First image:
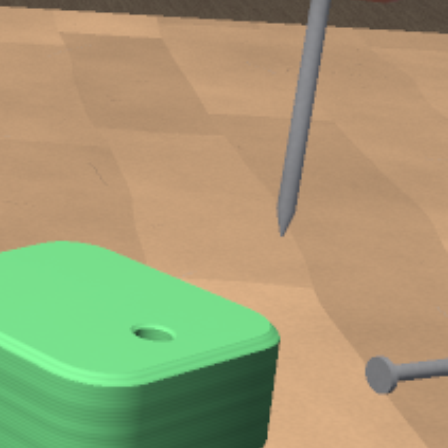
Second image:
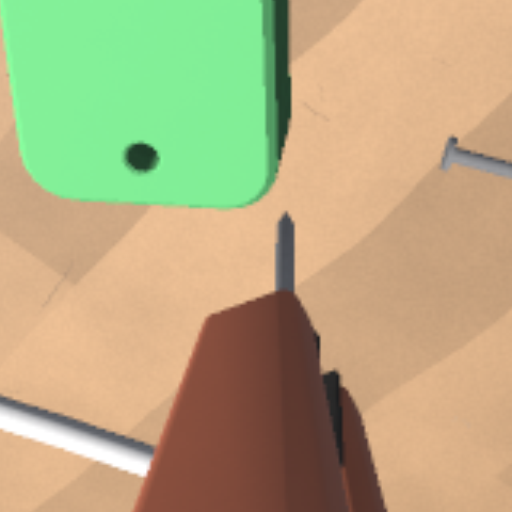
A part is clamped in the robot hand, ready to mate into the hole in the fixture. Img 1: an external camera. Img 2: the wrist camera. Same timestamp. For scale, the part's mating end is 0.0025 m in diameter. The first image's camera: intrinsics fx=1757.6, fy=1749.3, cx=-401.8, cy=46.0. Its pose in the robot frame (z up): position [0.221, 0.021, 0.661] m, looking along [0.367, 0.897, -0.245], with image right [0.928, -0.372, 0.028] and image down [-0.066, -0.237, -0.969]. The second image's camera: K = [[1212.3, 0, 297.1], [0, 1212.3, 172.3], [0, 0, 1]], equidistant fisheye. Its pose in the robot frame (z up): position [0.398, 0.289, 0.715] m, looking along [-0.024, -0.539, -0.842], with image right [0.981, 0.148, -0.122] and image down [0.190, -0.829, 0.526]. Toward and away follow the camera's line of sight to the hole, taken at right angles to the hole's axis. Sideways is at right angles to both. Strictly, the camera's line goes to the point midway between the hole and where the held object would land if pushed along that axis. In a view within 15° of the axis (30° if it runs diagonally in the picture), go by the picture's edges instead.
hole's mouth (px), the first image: [154, 332]
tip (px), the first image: [281, 236]
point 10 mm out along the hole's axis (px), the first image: [162, 261]
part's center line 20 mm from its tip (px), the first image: [305, 93]
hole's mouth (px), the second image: [142, 159]
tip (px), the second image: [285, 212]
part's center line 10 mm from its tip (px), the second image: [285, 252]
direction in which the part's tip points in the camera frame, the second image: [0.00, -0.48, 0.87]
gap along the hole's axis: 10.1 mm
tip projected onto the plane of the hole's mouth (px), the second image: [295, 173]
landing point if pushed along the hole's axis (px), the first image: [272, 305]
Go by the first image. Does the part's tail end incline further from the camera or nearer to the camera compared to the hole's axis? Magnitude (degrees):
7° further
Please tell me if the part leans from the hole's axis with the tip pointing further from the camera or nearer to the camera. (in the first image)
nearer
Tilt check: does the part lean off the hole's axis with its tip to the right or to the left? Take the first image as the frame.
left
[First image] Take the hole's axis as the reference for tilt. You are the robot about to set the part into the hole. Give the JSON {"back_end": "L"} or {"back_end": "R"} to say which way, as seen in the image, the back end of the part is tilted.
{"back_end": "R"}
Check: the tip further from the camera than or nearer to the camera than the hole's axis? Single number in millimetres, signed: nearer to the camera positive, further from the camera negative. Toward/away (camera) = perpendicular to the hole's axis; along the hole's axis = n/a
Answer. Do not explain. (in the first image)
-17.1
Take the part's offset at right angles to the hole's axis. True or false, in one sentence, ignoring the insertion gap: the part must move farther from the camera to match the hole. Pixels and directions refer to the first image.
False, it must not move farther from the camera.
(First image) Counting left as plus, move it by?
14.5 mm
